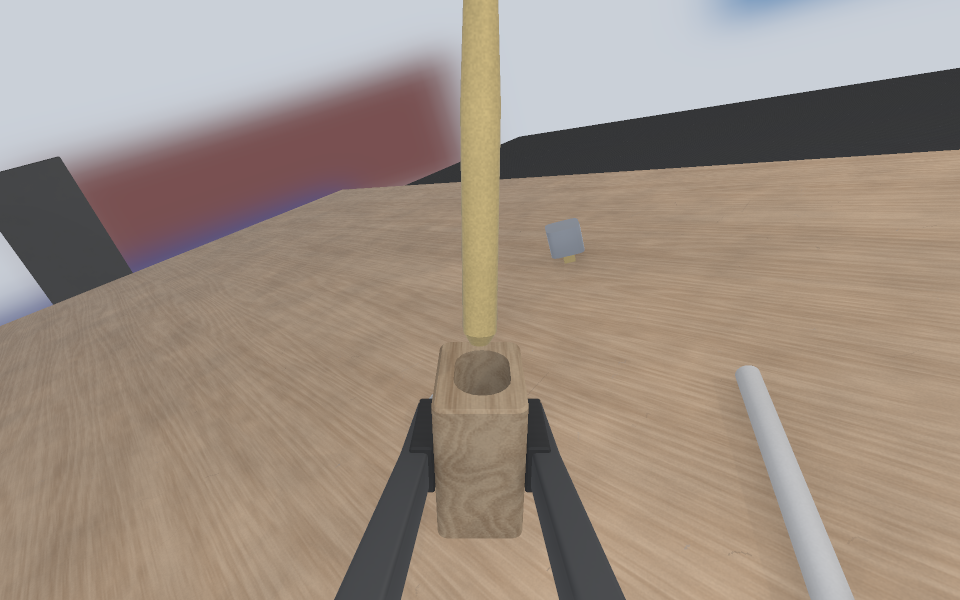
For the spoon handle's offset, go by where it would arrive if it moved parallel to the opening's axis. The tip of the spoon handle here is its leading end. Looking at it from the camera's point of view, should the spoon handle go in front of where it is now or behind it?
behind

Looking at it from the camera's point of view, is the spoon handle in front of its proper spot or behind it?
front

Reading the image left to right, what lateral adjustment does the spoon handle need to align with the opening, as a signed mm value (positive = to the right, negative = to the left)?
+0.8 mm

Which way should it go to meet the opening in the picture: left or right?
Right

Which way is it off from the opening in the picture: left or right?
Left

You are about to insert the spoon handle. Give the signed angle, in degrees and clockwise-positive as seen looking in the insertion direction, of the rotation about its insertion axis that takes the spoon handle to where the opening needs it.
+3°

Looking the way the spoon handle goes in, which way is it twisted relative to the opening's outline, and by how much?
Counterclockwise, 3°

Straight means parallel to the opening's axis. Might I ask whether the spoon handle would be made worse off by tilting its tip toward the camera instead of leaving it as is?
Yes

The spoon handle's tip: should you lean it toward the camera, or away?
away

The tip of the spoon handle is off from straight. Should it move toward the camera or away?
away
